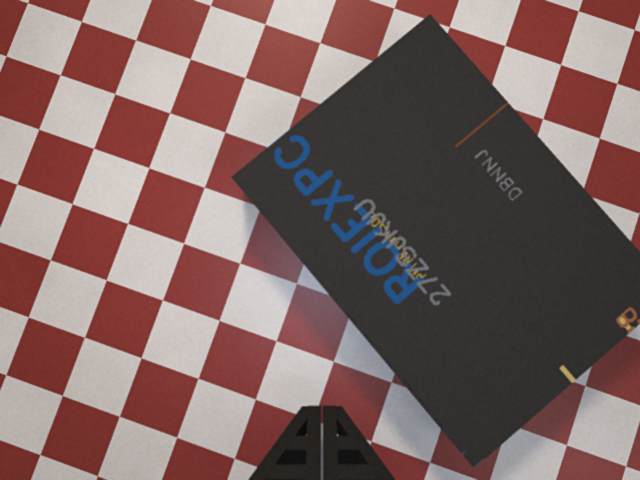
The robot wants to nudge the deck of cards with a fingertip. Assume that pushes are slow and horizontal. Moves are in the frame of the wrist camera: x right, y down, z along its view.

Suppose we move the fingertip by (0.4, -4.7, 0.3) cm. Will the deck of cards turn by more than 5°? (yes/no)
yes

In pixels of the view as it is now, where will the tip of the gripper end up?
(336, 228)

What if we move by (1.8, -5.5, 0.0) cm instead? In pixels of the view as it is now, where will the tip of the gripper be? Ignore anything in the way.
(393, 197)

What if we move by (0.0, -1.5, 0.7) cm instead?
(321, 346)

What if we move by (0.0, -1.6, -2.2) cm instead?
(322, 371)

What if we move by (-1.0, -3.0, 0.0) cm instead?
(283, 293)
